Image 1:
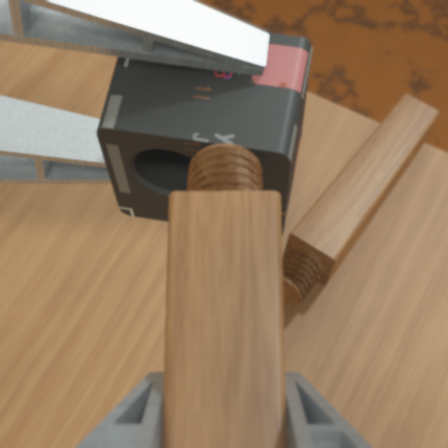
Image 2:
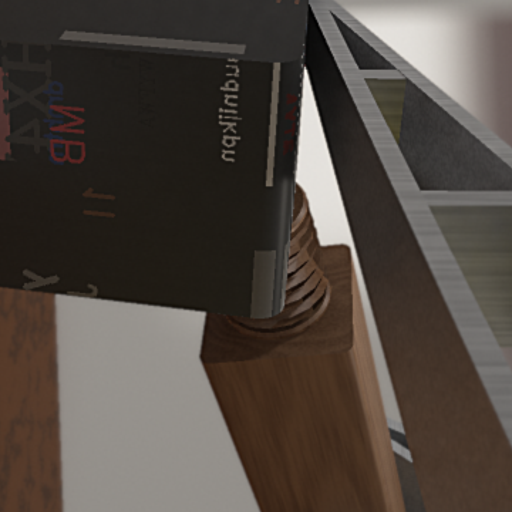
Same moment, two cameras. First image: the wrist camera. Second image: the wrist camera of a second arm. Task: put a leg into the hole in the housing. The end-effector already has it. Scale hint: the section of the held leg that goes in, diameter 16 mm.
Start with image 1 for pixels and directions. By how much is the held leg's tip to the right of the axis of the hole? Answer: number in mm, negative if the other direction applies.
11.5

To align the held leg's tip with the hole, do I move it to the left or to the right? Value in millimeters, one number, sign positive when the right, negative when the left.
-11.5

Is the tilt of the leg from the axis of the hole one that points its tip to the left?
Yes

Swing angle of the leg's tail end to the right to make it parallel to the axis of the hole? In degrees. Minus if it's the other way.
-8

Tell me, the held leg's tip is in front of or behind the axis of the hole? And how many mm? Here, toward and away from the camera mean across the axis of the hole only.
In front, 10.8 mm

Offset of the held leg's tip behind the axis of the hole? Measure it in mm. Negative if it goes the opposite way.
-10.8

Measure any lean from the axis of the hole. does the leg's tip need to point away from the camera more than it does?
no

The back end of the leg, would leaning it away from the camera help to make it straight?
Yes
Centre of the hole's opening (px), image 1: [169, 174]
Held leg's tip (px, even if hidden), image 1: [224, 171]
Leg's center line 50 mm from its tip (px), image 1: [224, 367]
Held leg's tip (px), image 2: [250, 206]
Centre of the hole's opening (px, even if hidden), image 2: [173, 235]
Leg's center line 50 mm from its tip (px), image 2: [322, 453]
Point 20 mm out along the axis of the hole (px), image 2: [169, 370]
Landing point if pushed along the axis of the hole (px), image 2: [251, 190]
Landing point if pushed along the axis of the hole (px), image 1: [227, 161]
